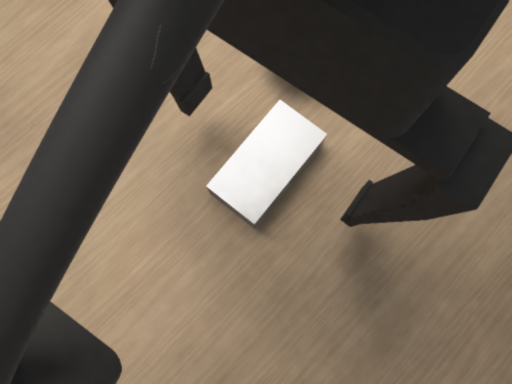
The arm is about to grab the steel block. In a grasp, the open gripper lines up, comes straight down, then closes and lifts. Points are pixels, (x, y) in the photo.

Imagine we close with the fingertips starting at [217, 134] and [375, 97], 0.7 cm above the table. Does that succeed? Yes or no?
No
